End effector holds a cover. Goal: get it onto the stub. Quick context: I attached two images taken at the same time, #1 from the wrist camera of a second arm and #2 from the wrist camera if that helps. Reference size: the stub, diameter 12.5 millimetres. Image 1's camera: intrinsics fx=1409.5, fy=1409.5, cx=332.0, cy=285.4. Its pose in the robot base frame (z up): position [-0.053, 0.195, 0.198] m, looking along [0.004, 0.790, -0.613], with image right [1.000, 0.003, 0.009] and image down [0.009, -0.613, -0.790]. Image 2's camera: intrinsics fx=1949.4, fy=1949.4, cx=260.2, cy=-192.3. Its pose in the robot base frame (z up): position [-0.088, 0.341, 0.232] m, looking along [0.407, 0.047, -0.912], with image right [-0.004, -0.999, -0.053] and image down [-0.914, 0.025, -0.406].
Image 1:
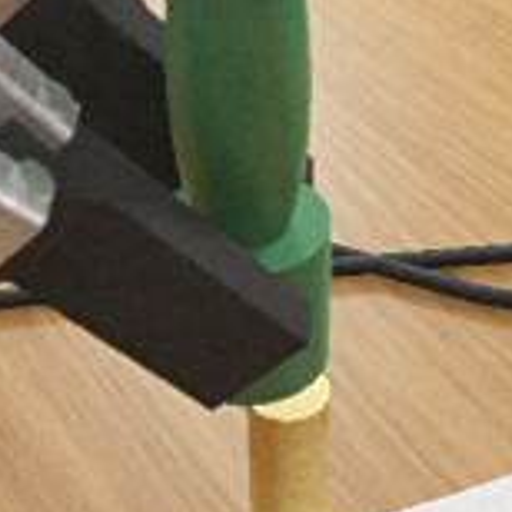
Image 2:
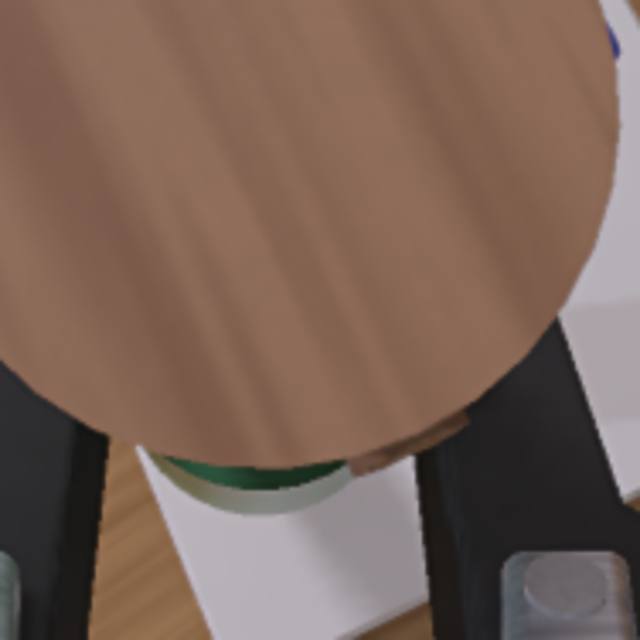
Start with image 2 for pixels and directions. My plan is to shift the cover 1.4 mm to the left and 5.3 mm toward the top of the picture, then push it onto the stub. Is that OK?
No. Swing the cover's tail end 3 degrees to the left, pivoting on its bottom. Then make that move, and guide it straight on.
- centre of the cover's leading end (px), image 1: [250, 350]
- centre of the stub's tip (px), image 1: [287, 391]
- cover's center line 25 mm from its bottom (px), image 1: [244, 213]
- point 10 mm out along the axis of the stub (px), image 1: [287, 339]
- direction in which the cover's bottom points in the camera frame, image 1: [-0.01, 0.76, 0.65]
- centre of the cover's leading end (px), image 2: [260, 369]
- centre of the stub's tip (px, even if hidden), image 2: [250, 322]
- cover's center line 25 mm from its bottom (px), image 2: [260, 319]
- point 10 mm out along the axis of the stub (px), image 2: [243, 302]
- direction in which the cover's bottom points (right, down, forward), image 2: [0.00, 0.41, 0.91]
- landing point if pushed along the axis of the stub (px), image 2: [266, 384]
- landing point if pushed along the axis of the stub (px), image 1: [251, 397]

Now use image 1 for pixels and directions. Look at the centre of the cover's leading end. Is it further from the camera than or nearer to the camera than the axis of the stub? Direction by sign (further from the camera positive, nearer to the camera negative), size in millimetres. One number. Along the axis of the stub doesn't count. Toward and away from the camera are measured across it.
-1.1
